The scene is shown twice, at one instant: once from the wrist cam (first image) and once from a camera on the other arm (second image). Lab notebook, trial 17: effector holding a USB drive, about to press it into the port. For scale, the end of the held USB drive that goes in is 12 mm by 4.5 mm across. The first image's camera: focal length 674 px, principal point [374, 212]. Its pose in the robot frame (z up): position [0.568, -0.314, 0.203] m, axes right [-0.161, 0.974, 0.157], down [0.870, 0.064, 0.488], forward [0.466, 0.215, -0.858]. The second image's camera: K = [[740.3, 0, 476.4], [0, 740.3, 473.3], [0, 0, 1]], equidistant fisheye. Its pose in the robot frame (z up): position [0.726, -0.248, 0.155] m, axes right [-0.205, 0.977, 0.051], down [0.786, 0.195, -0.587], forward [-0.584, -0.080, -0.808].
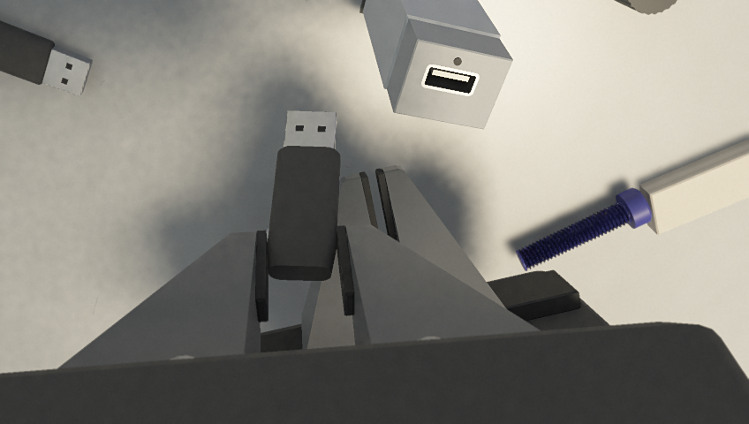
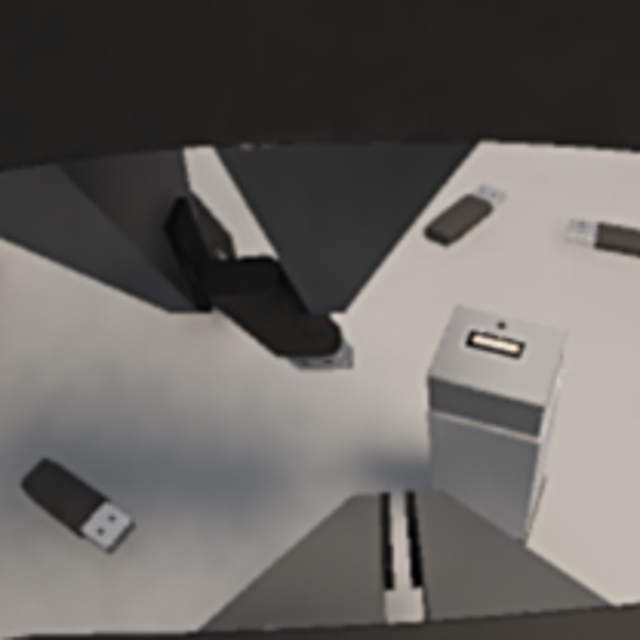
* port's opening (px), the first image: [450, 80]
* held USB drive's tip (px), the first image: [312, 116]
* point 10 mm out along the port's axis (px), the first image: [459, 99]
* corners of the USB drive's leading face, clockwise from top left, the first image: [287, 109], [336, 111], [336, 123], [288, 122]
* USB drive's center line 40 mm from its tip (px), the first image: [301, 258]
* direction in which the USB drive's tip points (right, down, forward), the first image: [0.01, -0.83, 0.55]
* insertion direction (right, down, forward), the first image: [-0.12, -0.61, 0.78]
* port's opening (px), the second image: [495, 344]
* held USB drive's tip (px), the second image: [326, 360]
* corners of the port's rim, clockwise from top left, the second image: [470, 329], [526, 342], [520, 360], [463, 346]
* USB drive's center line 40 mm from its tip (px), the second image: [248, 284]
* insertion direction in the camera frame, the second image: [-0.01, 0.47, 0.89]
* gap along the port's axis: 2 mm
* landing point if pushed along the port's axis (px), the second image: [328, 366]
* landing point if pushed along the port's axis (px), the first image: [311, 112]
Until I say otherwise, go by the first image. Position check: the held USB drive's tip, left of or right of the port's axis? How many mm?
left, 35 mm
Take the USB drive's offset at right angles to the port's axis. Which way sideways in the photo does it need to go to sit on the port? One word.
right
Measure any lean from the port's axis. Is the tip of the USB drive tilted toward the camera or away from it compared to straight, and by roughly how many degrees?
Toward the camera, 16.6°
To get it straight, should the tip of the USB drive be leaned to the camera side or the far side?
Lean it 16.6° to the far side.
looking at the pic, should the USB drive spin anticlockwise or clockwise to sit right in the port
clockwise
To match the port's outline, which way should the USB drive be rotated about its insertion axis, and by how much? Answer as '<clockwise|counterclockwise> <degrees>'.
clockwise 14.1
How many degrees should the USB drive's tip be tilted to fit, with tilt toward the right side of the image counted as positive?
-11.2°
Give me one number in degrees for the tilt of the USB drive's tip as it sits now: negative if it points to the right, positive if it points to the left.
-11.2°
